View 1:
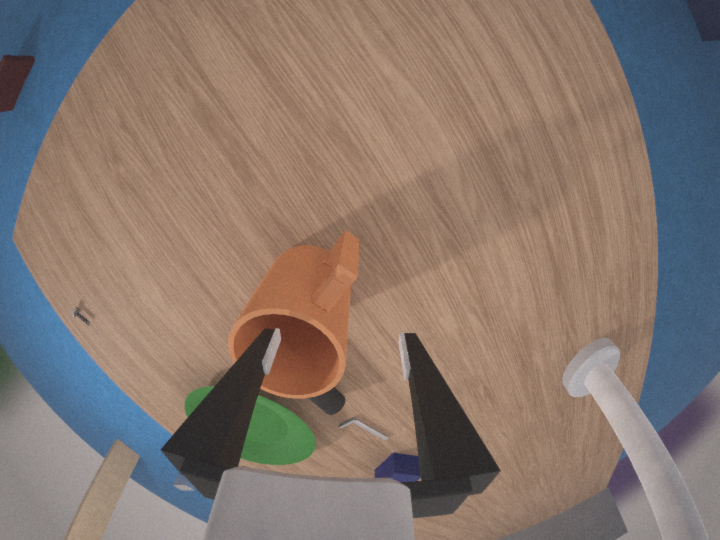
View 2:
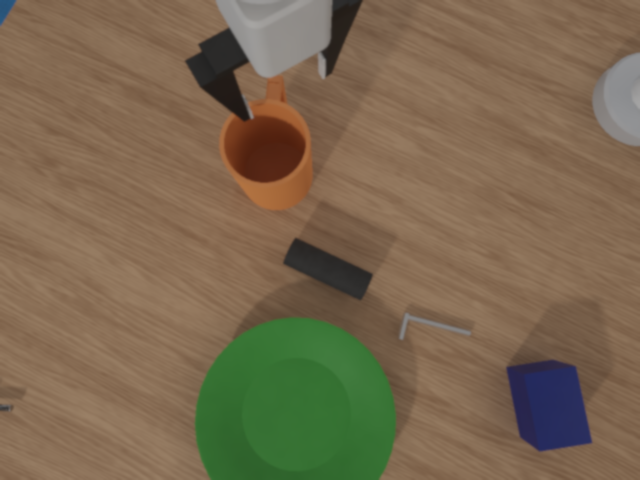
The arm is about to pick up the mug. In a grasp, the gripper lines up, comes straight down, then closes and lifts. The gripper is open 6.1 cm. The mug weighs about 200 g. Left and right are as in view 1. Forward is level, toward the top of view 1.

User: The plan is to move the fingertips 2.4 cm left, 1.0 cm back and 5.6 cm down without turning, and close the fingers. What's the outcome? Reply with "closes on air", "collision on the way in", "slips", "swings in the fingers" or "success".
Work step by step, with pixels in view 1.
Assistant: Open fingertips: [269, 295] and [355, 298]
Their height above the table: 4.2 cm
Way in: a finger hits the mug at [235, 334].
Answer: collision on the way in

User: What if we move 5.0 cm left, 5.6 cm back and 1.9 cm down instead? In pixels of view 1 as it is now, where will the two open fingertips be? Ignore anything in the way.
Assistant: [232, 374] and [315, 382]

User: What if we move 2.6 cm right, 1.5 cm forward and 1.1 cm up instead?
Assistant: [325, 324] and [458, 324]

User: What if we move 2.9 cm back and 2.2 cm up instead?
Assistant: [280, 402] and [398, 407]

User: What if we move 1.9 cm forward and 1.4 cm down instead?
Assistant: [282, 288] and [398, 291]
